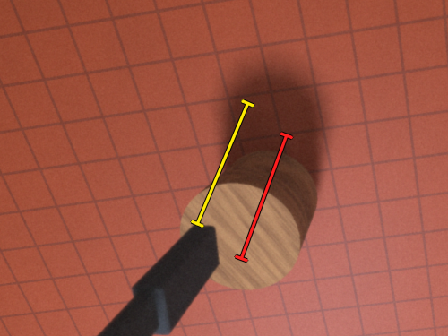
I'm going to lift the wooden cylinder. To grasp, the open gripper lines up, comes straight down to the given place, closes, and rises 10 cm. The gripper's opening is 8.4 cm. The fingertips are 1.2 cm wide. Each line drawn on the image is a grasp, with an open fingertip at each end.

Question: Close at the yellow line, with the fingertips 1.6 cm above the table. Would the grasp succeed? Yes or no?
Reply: No
